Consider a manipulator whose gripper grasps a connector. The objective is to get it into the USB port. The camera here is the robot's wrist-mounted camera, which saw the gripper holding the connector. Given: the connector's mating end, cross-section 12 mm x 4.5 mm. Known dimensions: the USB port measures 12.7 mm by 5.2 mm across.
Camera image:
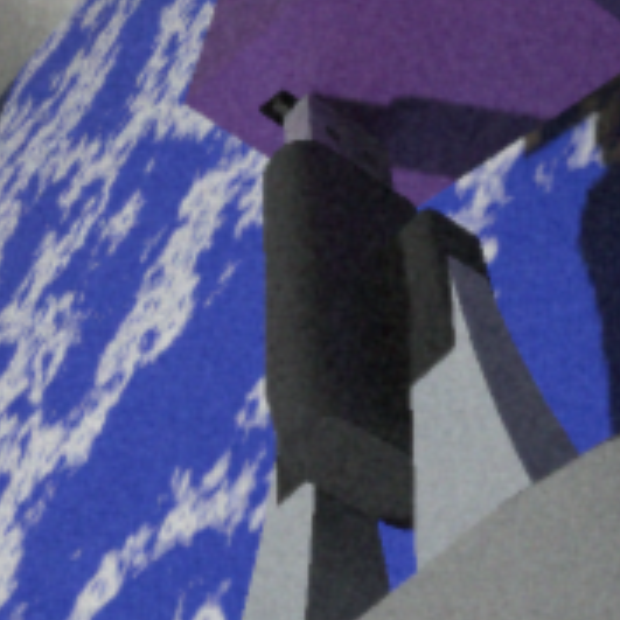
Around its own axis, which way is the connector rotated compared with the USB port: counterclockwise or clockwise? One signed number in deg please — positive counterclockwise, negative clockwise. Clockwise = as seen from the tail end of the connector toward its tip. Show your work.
Across its tip, its midline runs from x=295, y=104 to x=375, y=157
Matched to the USB port, that would run from x=295, y=104 to x=375, y=157
So it's rolled about 0°
Answer: 0
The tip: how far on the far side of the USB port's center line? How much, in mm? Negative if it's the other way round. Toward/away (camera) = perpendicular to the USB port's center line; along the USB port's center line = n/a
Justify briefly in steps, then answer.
Tip at x=336, y=131, USB port at x=312, y=127
Gap along the axis ≈ 0.8 mm
Pushed straight in, it lands at x=336, y=126
Its miss has a component of 5.7 px towards the camera
Scale that way ≈ 5.93 px/mm
Offset = 5.7 / 5.93 = 1.0 mm
Answer: -1.0
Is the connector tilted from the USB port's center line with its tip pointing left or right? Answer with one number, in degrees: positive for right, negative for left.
-9
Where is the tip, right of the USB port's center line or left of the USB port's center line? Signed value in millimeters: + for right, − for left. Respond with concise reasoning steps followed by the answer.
Tip at x=336, y=131, USB port at x=312, y=127
Gap along the axis ≈ 0.8 mm
Pushed straight in, it lands at x=336, y=126
Its miss has a component of 24.0 px right
Scale that way ≈ 8.64 px/mm
Offset = 24.0 / 8.64 = 2.8 mm
Answer: 2.8
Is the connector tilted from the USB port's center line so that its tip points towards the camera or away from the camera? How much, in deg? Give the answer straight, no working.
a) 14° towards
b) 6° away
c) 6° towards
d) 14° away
d
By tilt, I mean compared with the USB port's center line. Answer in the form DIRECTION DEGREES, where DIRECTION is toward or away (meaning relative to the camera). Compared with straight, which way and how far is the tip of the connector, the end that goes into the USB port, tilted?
away 14
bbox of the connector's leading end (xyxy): [282, 91, 388, 170]
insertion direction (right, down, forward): [0.17, -0.64, 0.75]
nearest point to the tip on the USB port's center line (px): x=311, y=132
